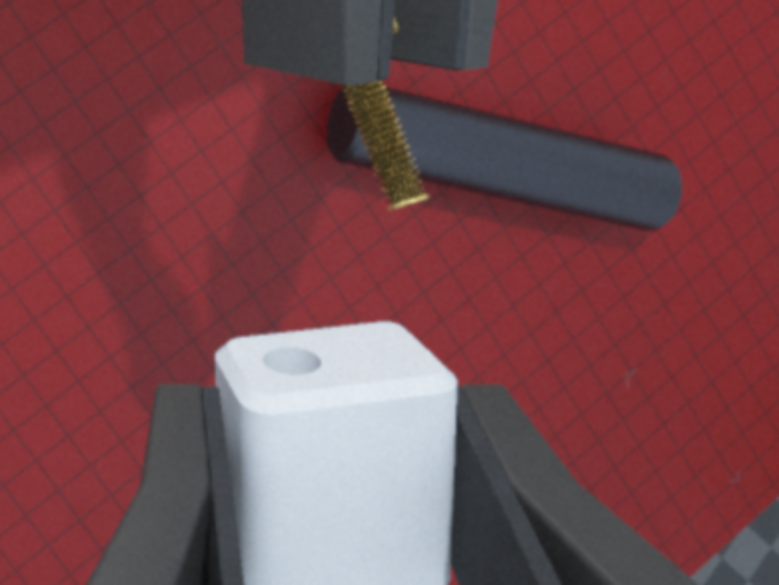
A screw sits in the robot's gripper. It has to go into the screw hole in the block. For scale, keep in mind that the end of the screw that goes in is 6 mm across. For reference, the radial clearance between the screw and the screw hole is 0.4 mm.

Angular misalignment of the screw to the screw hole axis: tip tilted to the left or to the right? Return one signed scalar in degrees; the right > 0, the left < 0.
21

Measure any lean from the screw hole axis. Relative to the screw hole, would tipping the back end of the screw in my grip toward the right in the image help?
Yes

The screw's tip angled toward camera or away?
toward

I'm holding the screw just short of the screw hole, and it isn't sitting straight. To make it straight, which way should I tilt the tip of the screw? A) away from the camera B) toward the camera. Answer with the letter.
A

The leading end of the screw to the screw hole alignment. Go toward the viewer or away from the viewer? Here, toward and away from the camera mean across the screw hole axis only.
toward

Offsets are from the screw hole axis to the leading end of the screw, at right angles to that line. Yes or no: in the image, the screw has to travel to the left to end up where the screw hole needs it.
Yes

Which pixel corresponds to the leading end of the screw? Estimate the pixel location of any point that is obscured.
x=408, y=204

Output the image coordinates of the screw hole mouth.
x=292, y=360

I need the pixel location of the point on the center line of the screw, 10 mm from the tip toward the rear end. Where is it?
x=381, y=133

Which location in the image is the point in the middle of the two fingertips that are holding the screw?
x=367, y=65

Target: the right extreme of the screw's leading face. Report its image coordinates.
x=429, y=197

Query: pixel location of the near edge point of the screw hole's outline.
x=289, y=374

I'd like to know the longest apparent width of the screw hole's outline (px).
59

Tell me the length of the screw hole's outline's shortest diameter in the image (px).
28

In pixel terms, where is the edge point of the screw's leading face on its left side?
x=387, y=210

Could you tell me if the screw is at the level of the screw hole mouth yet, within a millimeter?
no

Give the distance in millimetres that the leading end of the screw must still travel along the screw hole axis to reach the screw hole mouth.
13.2 mm

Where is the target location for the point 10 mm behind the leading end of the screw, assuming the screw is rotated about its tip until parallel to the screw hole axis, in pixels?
x=410, y=131

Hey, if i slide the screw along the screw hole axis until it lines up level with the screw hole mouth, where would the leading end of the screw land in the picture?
x=406, y=297
